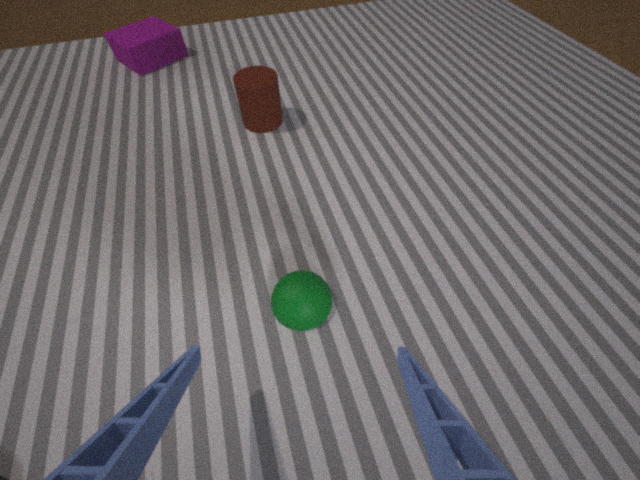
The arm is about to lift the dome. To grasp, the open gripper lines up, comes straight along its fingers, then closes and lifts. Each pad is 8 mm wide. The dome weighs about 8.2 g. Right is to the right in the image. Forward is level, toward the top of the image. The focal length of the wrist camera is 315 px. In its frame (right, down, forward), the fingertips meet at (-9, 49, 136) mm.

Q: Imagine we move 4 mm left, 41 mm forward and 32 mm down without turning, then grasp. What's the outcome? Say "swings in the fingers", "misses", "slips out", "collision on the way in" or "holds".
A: holds

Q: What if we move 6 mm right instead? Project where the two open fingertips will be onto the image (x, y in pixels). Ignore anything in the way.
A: (214, 353) and (411, 354)

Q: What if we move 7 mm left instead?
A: (185, 353) and (381, 354)
